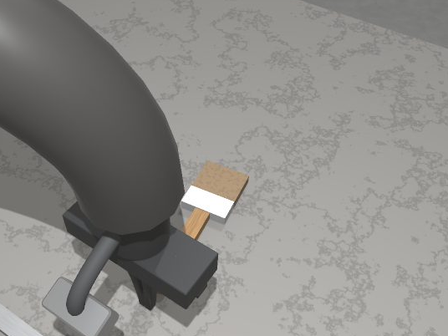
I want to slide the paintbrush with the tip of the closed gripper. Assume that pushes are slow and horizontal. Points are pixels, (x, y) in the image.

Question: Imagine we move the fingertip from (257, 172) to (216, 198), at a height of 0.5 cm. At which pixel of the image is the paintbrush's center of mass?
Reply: (203, 211)

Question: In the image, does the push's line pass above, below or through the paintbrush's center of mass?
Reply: Through it

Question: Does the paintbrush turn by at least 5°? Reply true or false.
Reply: false
